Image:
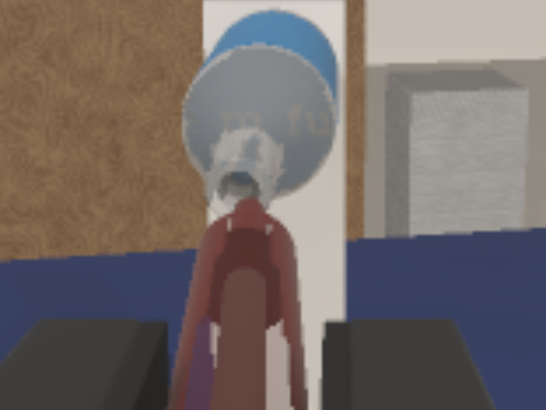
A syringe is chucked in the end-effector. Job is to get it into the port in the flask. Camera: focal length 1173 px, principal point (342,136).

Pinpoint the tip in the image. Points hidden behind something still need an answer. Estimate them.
(249,212)
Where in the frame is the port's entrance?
(238,191)
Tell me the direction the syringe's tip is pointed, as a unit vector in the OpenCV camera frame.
[-0.06, -0.20, 0.98]
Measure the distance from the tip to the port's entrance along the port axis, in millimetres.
8.5
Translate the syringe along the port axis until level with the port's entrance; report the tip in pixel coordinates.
(253,195)
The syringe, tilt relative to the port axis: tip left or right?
left
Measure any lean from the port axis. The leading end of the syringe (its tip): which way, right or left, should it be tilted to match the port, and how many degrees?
Right, 3°
